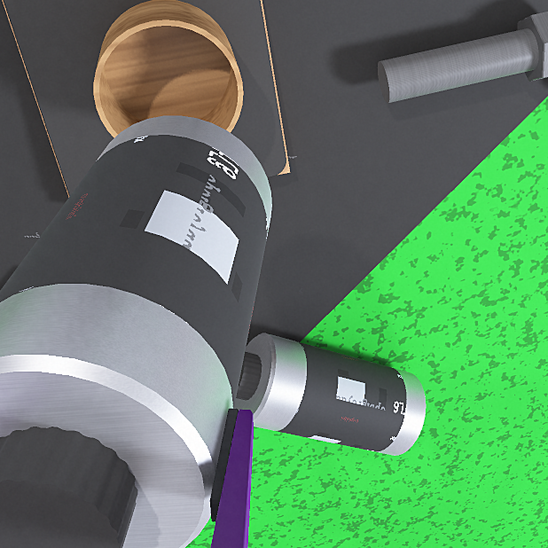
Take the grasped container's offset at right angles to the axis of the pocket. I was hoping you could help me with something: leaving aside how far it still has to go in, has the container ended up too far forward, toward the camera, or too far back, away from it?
back
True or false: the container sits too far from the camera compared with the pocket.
True
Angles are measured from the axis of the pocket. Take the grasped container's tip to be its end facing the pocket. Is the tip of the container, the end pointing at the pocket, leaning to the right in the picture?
Yes
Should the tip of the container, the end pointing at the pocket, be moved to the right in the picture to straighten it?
No
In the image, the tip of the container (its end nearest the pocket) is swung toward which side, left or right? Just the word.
right
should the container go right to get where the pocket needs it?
no
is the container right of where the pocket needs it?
yes
